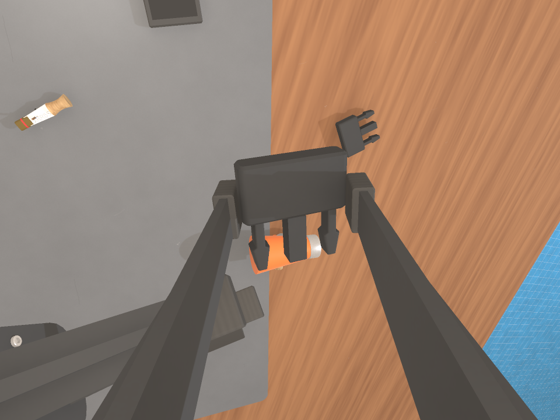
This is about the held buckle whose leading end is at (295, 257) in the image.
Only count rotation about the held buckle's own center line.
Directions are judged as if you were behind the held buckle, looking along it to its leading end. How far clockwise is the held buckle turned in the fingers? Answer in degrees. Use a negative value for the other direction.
-19

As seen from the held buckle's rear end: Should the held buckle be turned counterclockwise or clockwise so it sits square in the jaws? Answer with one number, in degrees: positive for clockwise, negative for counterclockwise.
19

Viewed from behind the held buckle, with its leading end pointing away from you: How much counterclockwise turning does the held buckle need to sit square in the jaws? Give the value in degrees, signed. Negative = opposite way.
-19

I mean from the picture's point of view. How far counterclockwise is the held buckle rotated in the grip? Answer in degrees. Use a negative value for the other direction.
19
